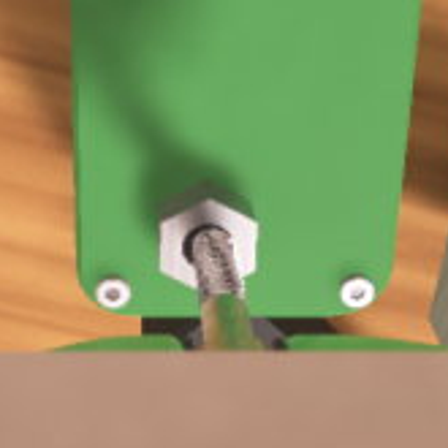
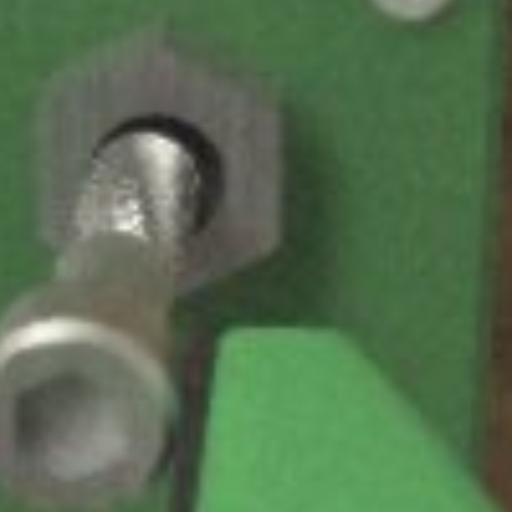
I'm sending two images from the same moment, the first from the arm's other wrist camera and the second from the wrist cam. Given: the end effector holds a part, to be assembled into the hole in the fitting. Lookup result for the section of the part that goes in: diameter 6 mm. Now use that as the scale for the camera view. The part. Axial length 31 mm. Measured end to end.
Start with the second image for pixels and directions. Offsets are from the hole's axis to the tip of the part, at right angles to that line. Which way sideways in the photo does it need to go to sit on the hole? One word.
right

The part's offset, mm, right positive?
-0.6 mm

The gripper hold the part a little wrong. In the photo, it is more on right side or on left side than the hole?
Left side
